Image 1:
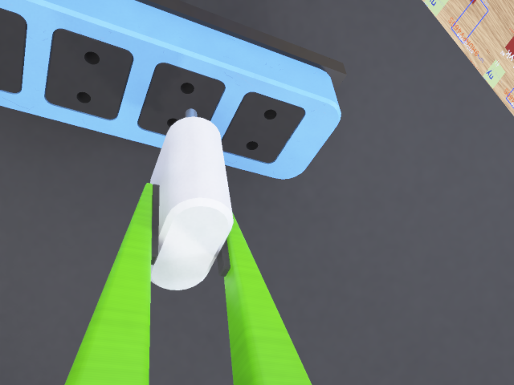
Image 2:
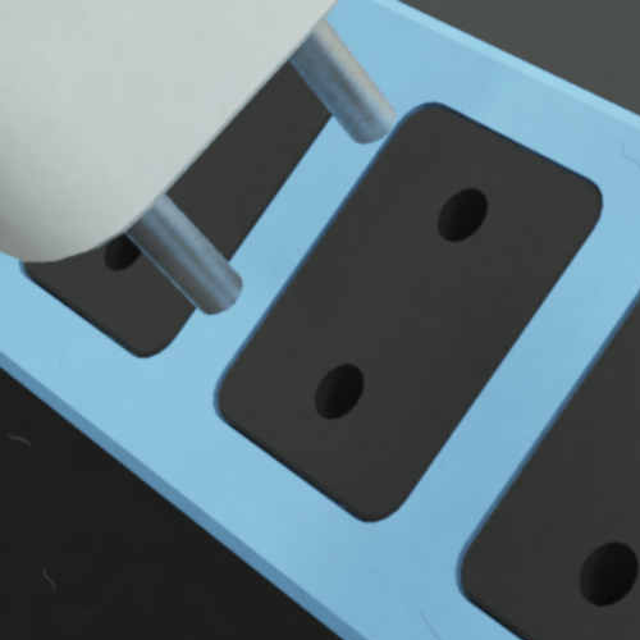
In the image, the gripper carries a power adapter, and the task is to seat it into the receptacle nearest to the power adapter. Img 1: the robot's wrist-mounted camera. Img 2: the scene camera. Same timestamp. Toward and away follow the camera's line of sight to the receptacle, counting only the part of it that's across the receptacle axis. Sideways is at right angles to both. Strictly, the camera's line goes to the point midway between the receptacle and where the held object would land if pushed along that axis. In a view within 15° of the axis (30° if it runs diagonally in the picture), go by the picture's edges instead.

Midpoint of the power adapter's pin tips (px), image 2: x=299, y=210
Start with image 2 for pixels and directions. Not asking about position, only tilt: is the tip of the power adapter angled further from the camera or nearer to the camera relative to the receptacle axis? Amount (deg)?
0°
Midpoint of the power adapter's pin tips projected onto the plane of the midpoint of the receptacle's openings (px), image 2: x=417, y=302
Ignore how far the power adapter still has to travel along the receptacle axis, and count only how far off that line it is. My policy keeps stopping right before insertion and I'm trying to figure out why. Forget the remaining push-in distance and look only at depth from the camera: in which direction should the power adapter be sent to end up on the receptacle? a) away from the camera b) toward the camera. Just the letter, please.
a
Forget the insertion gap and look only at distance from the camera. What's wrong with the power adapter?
Too close to the camera.
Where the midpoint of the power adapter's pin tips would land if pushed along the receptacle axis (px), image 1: x=184, y=106
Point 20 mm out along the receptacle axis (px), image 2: x=260, y=194
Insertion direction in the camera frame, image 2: [0.51, 0.42, 0.75]
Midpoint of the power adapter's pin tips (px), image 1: x=183, y=133
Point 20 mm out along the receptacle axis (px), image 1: x=178, y=139
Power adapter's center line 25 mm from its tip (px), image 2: x=130, y=13
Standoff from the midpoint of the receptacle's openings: 17.0 mm
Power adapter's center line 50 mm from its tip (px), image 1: x=187, y=224
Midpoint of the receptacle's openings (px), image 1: x=180, y=106
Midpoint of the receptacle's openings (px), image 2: x=401, y=303
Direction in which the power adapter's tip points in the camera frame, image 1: [-0.14, -0.65, 0.74]
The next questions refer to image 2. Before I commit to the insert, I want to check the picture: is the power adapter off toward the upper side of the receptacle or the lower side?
It's off toward the upper side in the picture.
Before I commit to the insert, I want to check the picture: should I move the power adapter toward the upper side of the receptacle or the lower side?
Move it toward the lower side in the picture.
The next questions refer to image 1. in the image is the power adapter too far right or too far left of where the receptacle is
too far right
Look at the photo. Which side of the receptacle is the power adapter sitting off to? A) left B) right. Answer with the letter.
B
